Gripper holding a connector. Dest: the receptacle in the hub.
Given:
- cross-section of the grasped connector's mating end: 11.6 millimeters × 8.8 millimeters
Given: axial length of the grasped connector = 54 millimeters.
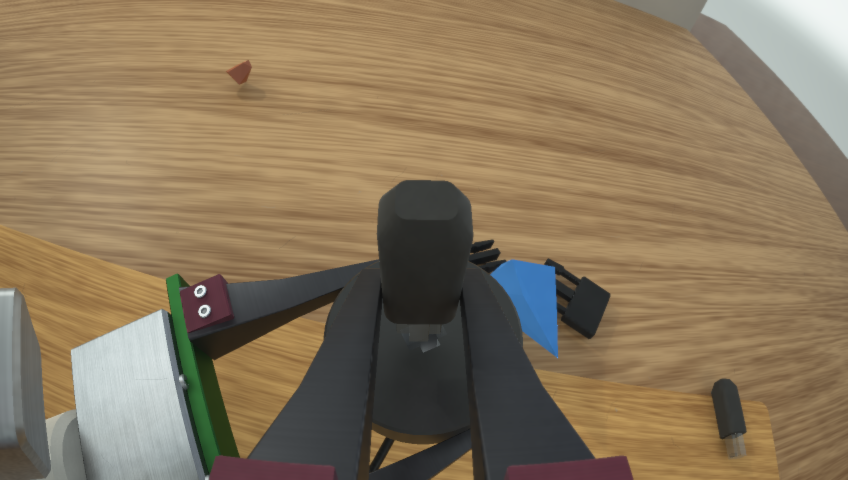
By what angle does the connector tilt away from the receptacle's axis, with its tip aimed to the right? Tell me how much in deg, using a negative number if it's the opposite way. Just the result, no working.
-1.7

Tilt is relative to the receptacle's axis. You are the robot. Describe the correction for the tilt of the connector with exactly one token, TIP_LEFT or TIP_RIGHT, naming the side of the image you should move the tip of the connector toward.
TIP_RIGHT

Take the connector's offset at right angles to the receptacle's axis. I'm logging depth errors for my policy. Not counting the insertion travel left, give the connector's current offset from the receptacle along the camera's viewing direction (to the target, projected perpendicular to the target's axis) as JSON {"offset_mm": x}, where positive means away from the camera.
{"offset_mm": -2.2}

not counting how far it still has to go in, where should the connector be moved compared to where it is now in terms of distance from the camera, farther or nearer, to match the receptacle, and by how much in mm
farther, 2.2 mm

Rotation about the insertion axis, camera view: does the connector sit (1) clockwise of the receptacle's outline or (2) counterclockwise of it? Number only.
1
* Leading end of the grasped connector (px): (418, 322)
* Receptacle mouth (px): (423, 332)
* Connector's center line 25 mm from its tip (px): (421, 279)
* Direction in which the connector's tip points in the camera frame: [-0.02, 0.53, 0.85]
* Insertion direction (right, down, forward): [0.01, 0.55, 0.84]
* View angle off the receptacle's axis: 22.8 degrees
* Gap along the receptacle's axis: 11.9 mm
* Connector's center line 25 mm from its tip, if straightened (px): (418, 277)
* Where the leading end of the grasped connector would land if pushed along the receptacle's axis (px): (418, 339)
